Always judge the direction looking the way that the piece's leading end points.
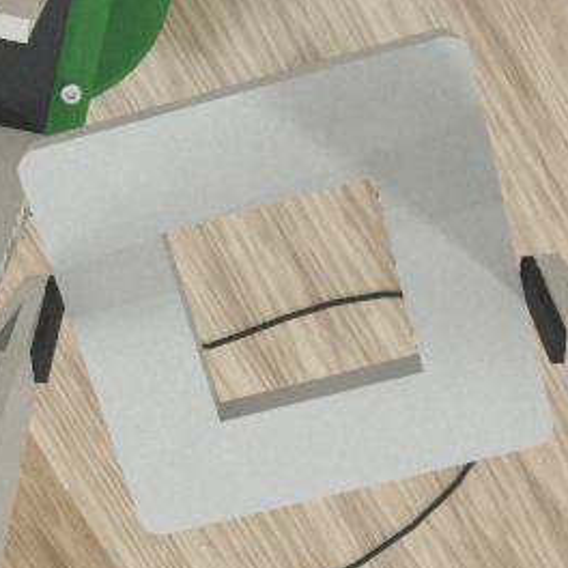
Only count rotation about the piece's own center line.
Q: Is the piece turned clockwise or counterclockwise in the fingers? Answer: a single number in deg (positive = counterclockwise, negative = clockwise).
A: 13
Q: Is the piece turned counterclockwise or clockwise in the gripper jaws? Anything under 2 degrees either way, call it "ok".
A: counterclockwise
